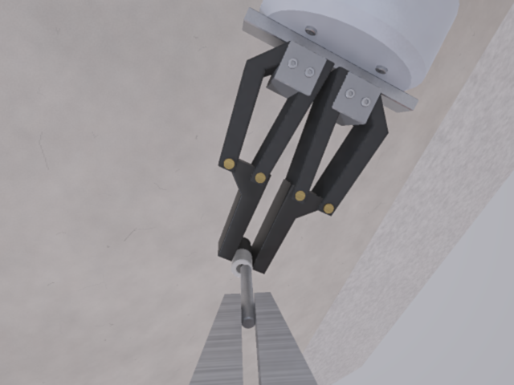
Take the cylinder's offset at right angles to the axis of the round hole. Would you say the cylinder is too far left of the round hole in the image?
No
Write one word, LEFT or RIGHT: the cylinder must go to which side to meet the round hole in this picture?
LEFT
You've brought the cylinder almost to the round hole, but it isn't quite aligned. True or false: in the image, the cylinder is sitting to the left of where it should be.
False
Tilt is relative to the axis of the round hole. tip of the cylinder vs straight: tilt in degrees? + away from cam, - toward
+2°
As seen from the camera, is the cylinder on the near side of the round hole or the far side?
near
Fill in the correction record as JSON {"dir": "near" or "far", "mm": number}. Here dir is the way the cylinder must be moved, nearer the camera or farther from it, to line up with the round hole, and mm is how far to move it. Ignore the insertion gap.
{"dir": "far", "mm": 3.6}
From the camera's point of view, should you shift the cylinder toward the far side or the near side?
The far side
